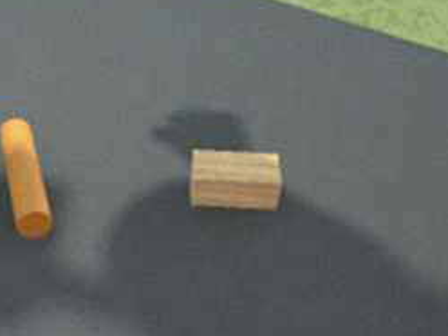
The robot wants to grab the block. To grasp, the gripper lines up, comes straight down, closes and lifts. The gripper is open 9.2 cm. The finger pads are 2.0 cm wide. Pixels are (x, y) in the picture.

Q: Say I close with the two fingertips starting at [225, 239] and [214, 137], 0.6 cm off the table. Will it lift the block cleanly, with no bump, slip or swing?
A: Yes.
